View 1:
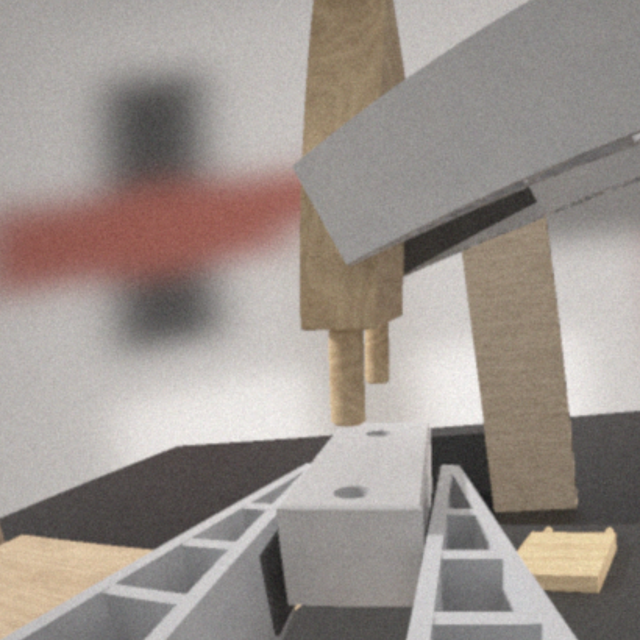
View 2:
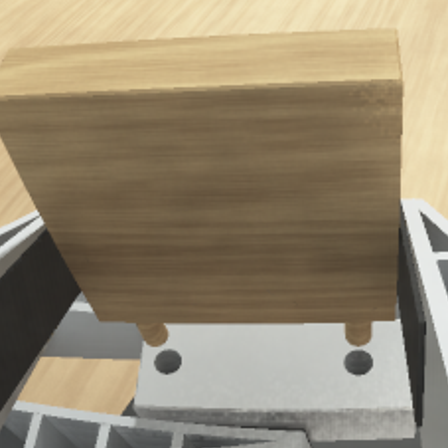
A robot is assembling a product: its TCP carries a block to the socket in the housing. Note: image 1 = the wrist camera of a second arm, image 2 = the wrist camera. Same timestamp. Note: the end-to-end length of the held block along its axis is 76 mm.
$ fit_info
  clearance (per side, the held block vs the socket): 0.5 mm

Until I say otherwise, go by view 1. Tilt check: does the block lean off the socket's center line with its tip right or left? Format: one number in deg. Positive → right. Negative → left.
-1
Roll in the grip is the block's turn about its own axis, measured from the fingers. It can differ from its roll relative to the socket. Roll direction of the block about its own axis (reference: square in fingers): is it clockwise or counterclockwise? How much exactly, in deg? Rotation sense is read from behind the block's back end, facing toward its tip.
0°
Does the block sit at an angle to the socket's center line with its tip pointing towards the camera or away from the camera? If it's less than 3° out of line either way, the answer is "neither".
neither
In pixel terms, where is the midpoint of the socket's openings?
(368, 457)
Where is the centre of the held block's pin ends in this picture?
(365, 399)
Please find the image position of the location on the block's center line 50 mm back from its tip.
(366, 149)
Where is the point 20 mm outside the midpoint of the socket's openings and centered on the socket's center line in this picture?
(364, 359)
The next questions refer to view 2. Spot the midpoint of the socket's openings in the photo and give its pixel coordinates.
(261, 363)
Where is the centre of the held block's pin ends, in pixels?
(255, 338)
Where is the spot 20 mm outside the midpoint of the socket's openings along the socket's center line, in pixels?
(250, 318)
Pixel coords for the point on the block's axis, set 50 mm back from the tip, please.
(214, 186)
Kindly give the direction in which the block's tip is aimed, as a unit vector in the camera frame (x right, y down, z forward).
[0.04, 0.73, 0.69]
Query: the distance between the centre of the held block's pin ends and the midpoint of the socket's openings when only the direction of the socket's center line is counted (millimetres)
12 mm
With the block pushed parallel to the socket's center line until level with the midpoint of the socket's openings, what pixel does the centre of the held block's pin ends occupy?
(262, 363)
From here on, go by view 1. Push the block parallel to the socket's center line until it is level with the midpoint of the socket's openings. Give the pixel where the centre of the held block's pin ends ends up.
(368, 457)
